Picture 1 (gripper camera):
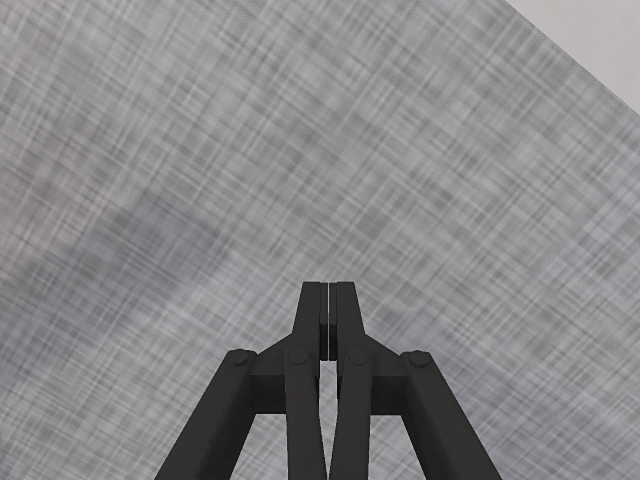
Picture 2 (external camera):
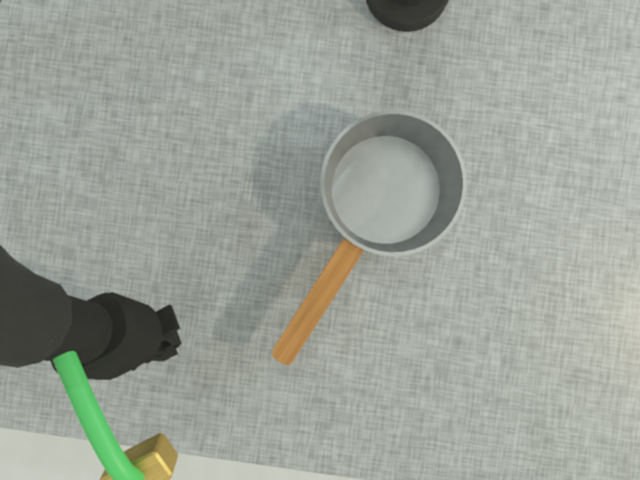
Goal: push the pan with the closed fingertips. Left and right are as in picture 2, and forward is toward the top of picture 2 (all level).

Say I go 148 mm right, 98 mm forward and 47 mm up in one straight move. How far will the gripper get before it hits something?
All the way
